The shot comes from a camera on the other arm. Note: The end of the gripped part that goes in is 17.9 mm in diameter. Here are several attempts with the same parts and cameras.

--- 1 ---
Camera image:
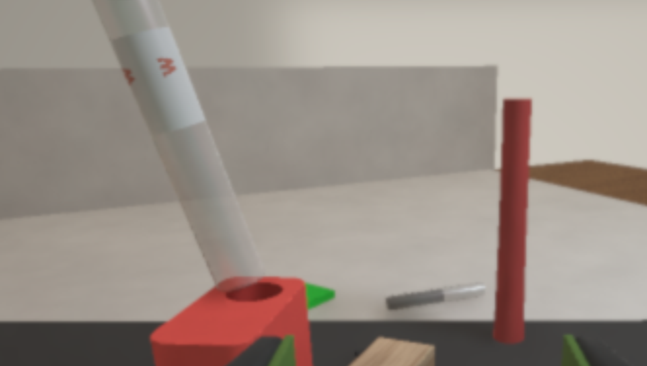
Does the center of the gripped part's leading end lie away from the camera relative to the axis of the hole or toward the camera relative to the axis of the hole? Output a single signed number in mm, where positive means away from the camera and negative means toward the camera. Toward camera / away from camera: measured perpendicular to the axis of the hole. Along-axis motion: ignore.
3.0
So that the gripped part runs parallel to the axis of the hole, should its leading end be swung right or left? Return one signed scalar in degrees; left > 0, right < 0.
14
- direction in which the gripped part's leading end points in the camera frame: [0.23, 0.88, 0.41]

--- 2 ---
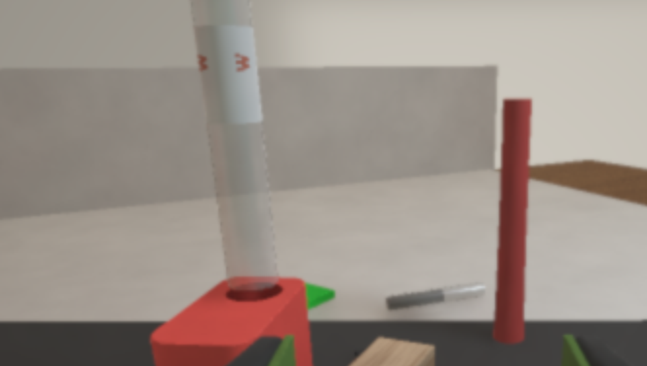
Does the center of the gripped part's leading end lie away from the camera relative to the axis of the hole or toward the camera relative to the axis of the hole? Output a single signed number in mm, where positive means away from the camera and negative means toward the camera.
0.0
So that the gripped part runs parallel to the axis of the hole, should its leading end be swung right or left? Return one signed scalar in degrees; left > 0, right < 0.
0
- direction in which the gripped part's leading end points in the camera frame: [0.01, 0.94, 0.33]

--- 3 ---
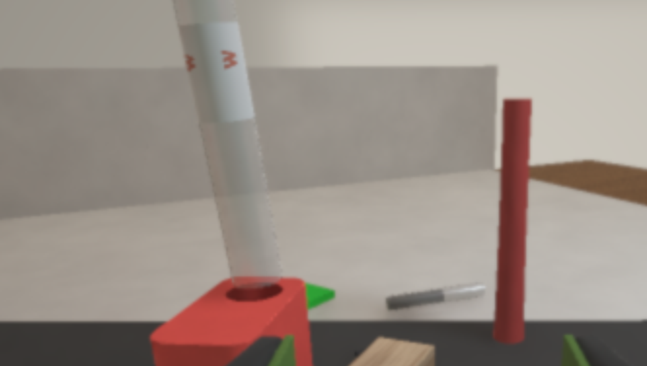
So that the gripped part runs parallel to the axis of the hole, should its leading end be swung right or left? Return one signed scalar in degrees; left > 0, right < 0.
4
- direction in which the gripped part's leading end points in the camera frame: [0.08, 0.93, 0.36]

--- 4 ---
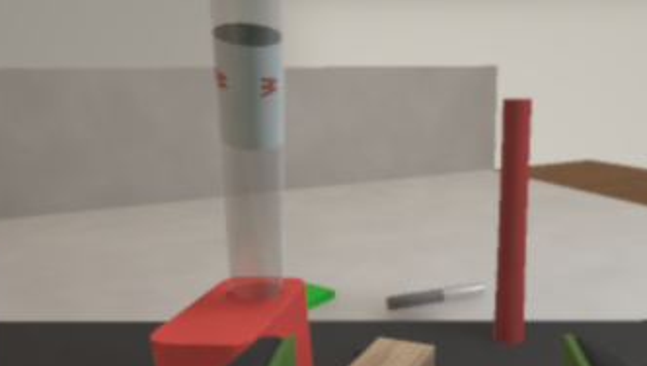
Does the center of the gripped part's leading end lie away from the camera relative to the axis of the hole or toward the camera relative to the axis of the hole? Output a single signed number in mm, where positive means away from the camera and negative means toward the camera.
-8.8
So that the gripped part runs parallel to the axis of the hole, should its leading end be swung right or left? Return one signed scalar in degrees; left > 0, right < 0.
-3
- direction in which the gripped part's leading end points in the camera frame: [-0.16, 0.77, 0.62]
